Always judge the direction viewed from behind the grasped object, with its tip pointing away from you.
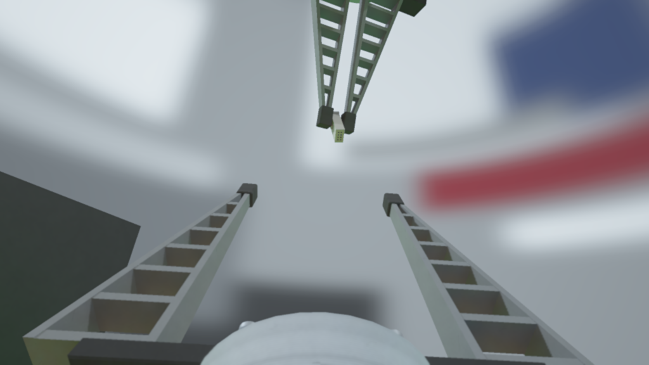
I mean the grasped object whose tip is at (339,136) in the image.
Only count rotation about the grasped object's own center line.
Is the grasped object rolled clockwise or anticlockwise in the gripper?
clockwise
